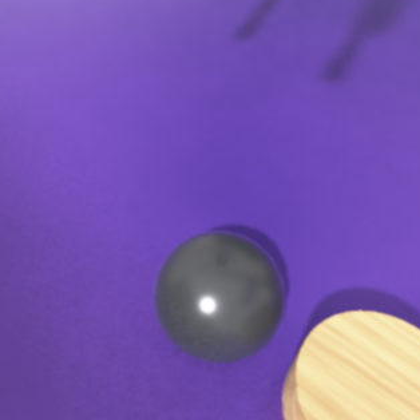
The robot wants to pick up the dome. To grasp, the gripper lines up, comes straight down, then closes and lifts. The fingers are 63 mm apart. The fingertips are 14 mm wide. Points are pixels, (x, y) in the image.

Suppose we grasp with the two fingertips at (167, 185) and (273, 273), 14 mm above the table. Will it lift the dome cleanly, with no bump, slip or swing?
No.
